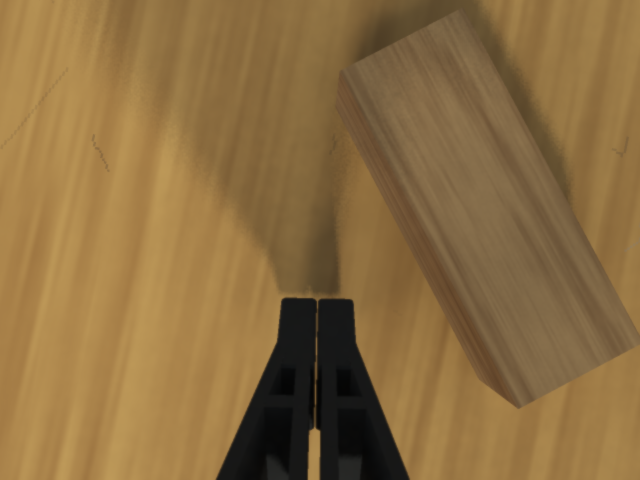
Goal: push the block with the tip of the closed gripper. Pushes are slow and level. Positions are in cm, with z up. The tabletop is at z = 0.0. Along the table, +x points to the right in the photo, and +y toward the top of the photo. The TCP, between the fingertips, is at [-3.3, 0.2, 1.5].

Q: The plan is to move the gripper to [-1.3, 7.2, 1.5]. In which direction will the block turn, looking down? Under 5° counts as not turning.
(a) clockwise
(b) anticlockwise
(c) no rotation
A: a
